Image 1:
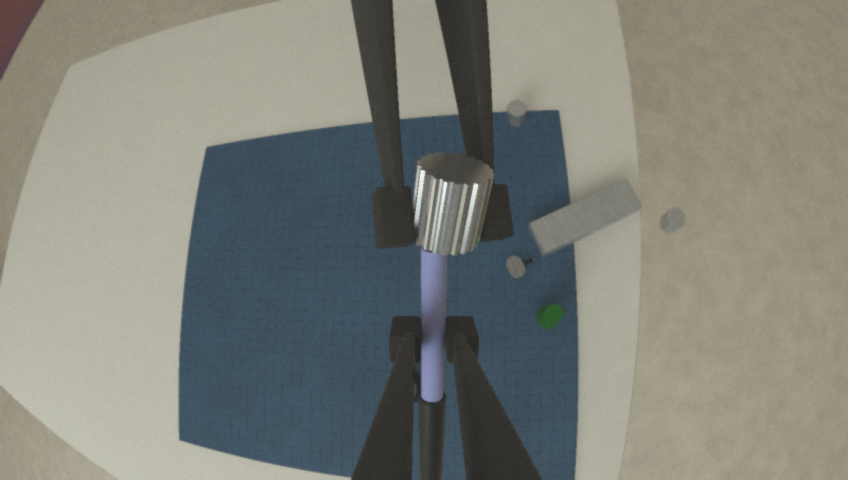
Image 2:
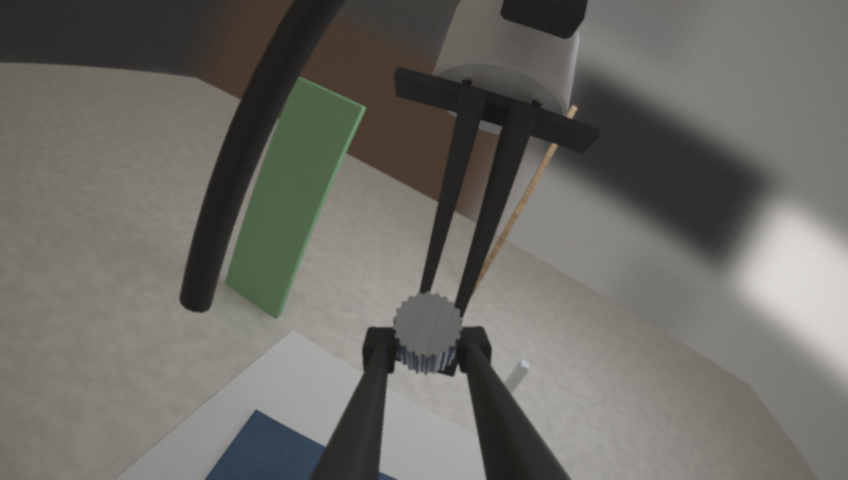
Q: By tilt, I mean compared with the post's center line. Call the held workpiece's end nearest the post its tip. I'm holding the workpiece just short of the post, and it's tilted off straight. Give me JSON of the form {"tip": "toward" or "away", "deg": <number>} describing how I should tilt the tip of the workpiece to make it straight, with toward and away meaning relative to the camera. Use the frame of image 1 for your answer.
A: {"tip": "toward", "deg": 14}
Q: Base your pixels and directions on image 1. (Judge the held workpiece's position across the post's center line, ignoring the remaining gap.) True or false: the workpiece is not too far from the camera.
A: True
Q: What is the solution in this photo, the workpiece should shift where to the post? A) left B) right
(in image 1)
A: A
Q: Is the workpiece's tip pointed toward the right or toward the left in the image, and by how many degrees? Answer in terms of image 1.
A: Toward the left, 7°
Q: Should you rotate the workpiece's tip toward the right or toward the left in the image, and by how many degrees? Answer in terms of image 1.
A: Toward the right, 7°
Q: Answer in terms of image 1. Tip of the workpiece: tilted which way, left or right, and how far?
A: 7° to the left
